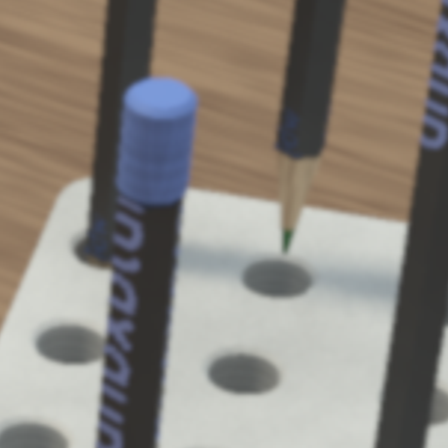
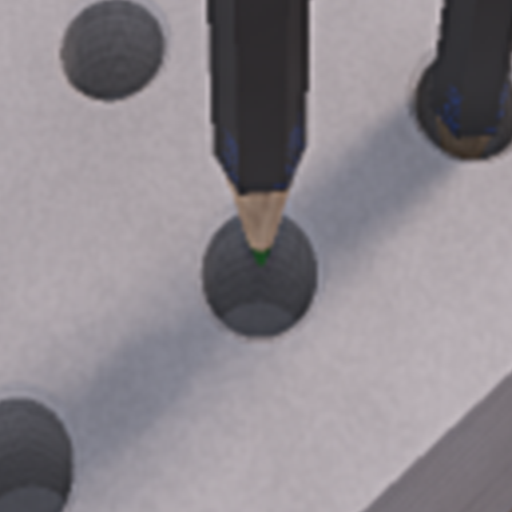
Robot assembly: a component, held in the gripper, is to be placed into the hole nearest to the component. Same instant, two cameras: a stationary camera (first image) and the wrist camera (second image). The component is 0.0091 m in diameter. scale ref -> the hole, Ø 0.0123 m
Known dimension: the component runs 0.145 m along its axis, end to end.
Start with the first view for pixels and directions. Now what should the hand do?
It's lined up and straight, so push it straight in.
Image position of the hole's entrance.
x=277, y=275
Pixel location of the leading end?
x=285, y=252
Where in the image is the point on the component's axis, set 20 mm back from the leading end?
x=299, y=153
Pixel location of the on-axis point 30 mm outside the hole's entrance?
x=296, y=126
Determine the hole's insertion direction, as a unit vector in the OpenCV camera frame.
[0.02, 0.74, 0.67]
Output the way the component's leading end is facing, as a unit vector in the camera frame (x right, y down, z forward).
[0.01, 0.73, 0.68]
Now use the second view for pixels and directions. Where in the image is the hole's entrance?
x=259, y=267
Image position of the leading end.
x=261, y=261
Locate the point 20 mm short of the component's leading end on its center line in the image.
x=260, y=158
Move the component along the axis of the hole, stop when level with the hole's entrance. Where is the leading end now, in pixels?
x=260, y=281
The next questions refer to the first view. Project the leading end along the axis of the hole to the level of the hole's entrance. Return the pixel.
x=282, y=272
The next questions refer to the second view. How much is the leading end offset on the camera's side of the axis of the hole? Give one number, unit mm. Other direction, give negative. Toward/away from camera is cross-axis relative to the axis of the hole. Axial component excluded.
1.3
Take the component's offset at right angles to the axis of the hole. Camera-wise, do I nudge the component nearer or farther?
farther
